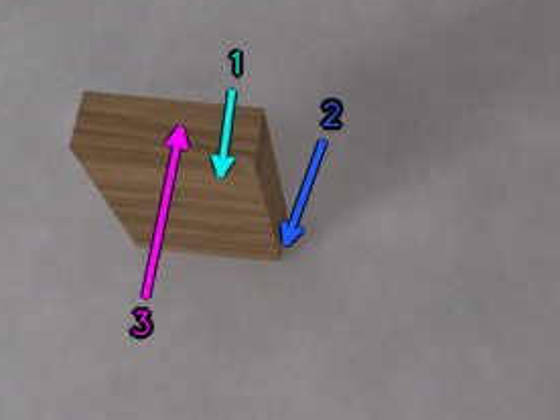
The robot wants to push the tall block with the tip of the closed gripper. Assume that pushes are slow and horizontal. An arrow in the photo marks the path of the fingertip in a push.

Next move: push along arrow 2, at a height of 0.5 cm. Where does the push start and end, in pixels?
From (322, 142) to (286, 242)

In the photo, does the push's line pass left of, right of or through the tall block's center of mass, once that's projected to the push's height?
Right of it

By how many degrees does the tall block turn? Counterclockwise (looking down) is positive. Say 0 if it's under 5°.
-27
